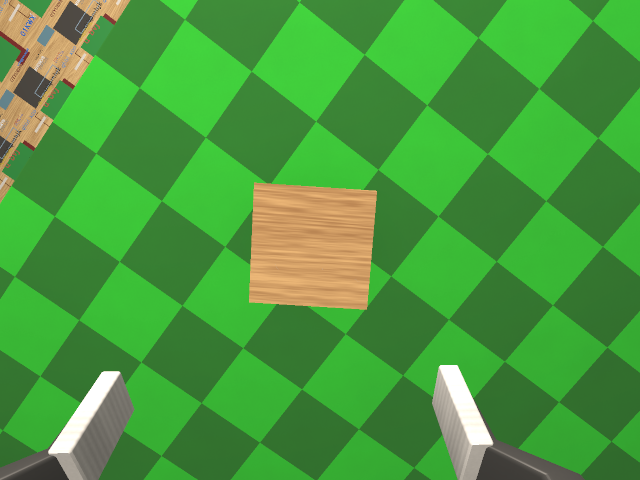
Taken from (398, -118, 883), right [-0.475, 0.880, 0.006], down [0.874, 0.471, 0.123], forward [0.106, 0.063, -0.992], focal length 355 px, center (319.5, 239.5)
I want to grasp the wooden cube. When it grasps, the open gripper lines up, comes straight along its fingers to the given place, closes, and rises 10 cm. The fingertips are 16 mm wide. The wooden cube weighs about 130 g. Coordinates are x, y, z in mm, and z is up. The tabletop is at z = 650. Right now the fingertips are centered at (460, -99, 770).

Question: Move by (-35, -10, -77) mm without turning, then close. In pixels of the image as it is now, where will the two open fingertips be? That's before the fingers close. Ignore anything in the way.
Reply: (214, 250) and (405, 246)

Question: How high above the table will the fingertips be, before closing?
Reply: 43 mm

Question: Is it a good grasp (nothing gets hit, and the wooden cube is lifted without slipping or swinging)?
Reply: Yes.

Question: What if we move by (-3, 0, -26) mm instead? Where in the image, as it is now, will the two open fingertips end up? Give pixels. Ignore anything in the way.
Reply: (165, 349) and (417, 344)

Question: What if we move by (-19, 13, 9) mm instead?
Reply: (176, 373) and (510, 366)

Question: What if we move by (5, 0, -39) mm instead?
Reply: (170, 351) and (401, 346)
